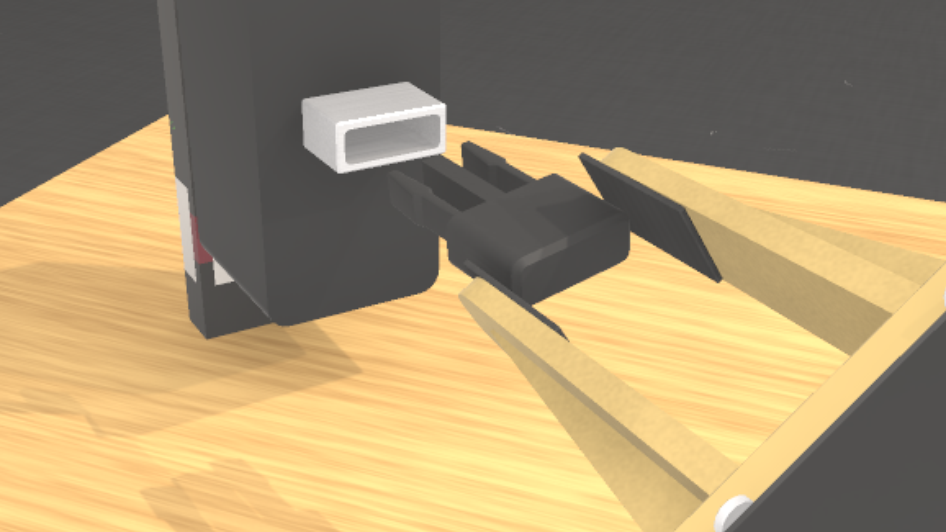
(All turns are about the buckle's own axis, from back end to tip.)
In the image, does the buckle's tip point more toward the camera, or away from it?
Away
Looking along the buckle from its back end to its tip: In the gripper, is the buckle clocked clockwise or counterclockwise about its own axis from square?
Clockwise
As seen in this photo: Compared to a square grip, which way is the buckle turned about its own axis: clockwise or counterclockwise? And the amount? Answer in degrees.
25.9 degrees clockwise
